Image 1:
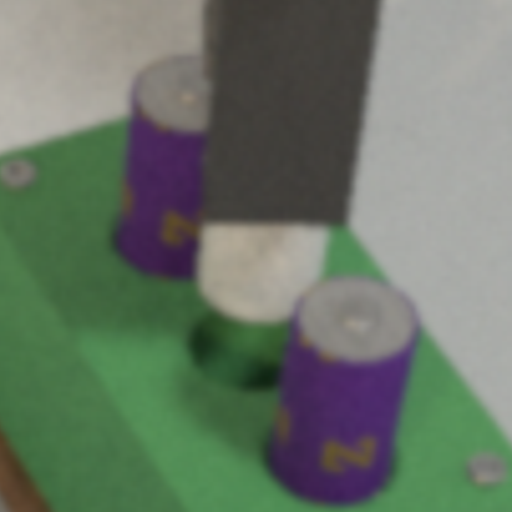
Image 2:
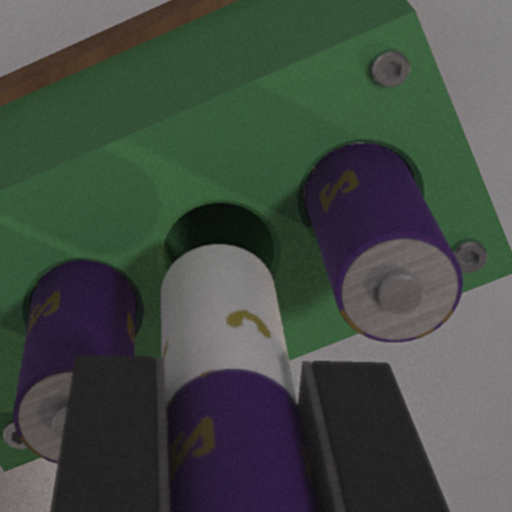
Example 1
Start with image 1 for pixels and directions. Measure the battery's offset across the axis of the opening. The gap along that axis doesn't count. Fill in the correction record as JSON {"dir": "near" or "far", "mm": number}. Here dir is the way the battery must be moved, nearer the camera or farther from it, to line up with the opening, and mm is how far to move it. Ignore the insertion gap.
{"dir": "near", "mm": 0.8}

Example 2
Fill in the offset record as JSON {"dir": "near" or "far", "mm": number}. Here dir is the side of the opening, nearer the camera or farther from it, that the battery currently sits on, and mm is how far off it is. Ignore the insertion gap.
{"dir": "far", "mm": 0.8}
